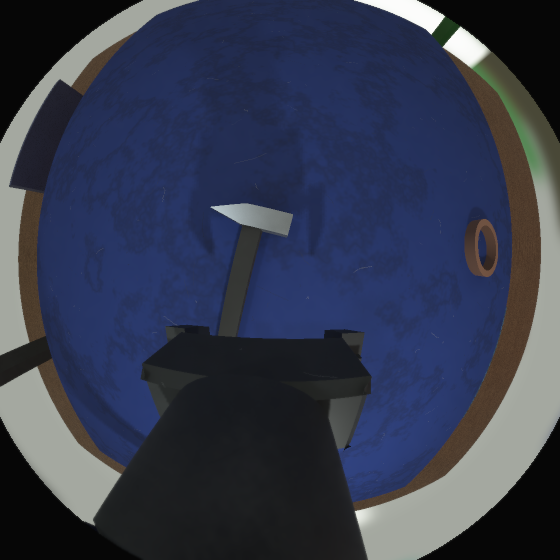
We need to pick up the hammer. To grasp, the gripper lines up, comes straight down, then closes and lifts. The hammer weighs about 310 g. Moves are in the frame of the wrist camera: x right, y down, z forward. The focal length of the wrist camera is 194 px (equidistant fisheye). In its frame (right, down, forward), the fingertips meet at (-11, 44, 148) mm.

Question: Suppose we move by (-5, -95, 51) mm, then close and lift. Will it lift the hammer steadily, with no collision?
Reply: Yes
